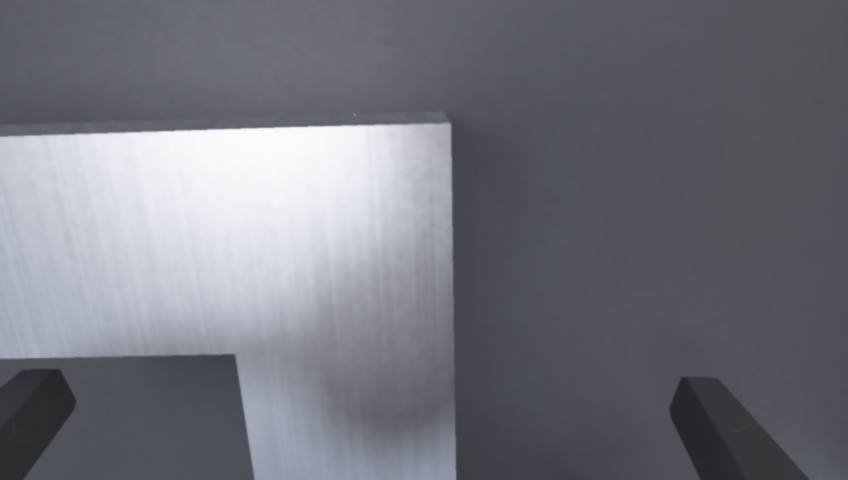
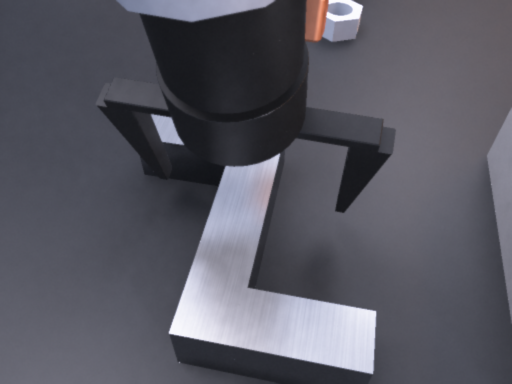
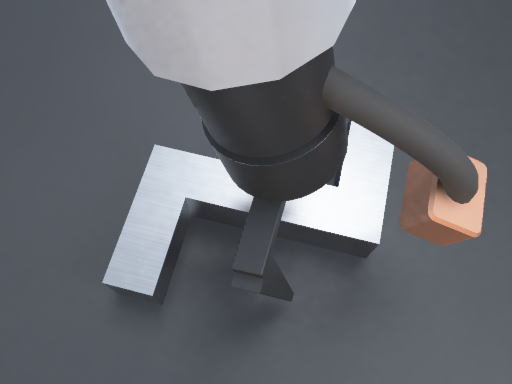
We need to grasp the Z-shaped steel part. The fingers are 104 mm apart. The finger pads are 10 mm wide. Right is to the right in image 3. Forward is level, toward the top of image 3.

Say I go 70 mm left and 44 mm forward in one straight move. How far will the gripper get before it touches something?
About 67 mm
